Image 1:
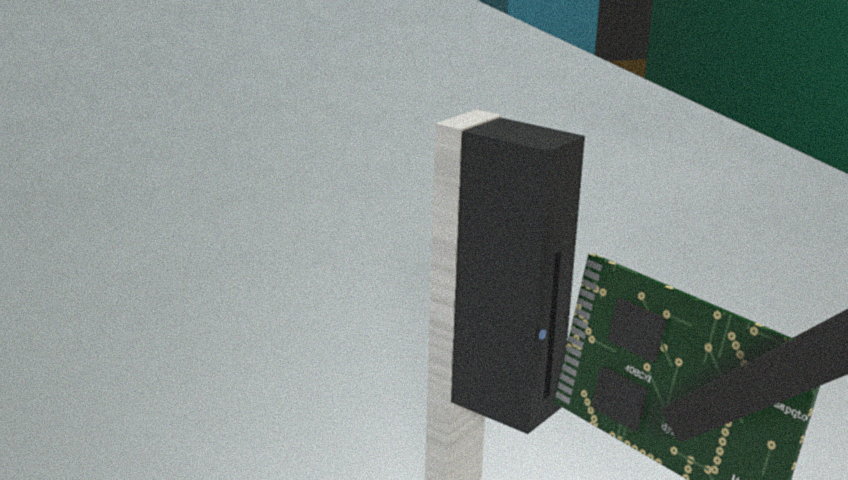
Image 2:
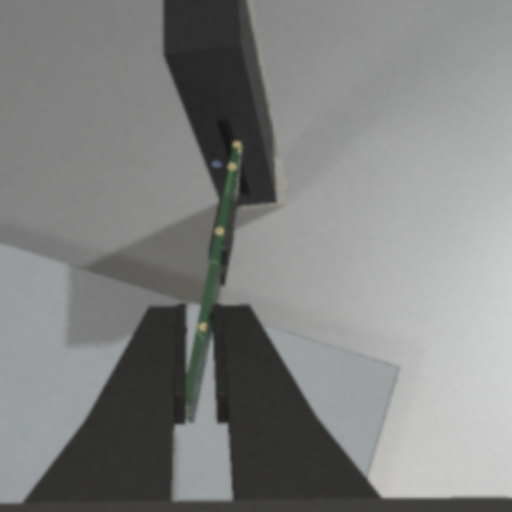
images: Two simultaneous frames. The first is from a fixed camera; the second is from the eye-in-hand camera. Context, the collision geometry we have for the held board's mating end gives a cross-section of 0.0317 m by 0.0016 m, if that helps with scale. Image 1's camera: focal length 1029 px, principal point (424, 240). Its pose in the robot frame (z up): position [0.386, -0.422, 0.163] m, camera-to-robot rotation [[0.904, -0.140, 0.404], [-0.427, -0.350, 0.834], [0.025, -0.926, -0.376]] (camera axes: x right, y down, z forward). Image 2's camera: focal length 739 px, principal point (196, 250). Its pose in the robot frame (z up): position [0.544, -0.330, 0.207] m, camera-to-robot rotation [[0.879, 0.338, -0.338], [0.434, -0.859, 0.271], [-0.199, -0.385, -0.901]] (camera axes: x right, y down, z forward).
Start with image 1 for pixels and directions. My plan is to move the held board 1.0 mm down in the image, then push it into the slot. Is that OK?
No. Tilt the held board's tail end 6.6° up in the image and 10.3° farther from the camera, pivoting on its tip. Turn it 11.0° counterclockwise, as seen from its tail end. Then make that move, and push it straight in.
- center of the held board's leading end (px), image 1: (572, 328)
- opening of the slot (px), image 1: (552, 327)
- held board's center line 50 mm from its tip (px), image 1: (799, 443)
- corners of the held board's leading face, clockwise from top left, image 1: (587, 253), (592, 252), (557, 400), (552, 402)
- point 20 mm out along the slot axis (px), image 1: (643, 358)
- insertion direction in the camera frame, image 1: [-0.79, -0.25, 0.56]
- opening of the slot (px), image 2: (235, 161)
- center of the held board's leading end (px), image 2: (235, 176)
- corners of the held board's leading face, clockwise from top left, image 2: (234, 140), (242, 141), (236, 207), (229, 206)
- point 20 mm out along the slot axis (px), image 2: (238, 245)
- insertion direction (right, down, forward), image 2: [-0.01, -0.92, 0.39]
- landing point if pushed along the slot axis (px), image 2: (234, 158)
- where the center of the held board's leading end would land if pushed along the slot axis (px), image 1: (552, 322)
